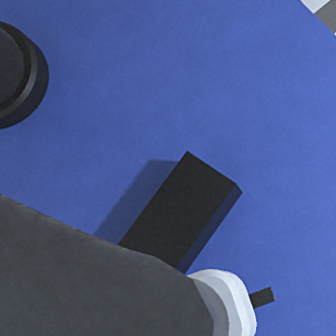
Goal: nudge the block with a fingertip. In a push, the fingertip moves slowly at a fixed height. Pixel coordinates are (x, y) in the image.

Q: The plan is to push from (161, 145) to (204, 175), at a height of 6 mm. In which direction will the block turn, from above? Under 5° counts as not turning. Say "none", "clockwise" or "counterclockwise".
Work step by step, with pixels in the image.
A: In the image, it goes mostly right.
The center of mass is at (181, 220). Projected to the push's height, it's at (185, 222).
The push's line passes above the center of mass.
Pushing right, above the center of mass, turns it clockwise.
Answer: clockwise
